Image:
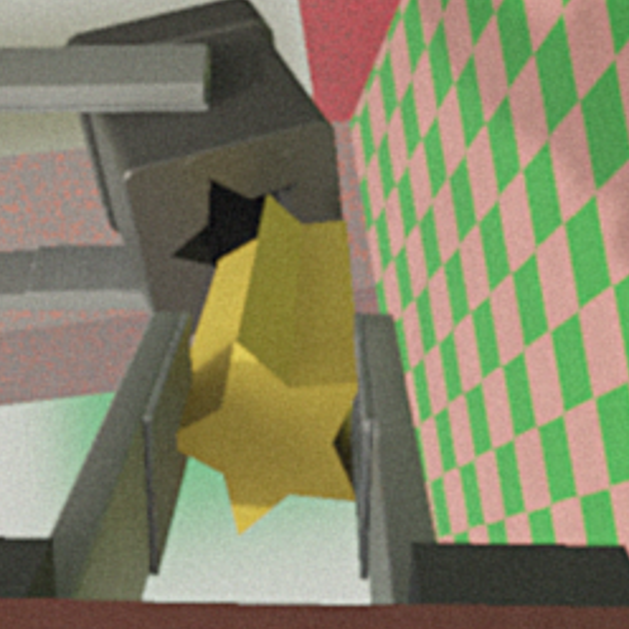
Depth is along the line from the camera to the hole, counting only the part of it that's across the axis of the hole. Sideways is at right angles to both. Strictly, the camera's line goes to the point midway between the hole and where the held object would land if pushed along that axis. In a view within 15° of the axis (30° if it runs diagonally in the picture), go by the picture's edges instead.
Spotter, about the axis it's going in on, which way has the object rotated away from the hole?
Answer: Clockwise
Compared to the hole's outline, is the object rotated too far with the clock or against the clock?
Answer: with
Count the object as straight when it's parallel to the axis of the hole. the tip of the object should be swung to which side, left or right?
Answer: left
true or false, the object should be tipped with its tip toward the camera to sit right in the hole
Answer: true
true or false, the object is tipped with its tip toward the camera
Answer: false
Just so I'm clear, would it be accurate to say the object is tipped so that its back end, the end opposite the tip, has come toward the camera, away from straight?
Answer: Yes
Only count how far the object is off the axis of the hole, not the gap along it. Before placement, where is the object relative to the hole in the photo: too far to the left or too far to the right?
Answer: It's too far to the right.
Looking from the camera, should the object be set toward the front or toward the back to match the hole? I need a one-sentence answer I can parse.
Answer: It should be set toward the front.
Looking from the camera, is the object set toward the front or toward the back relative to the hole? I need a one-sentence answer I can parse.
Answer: It is set toward the back.
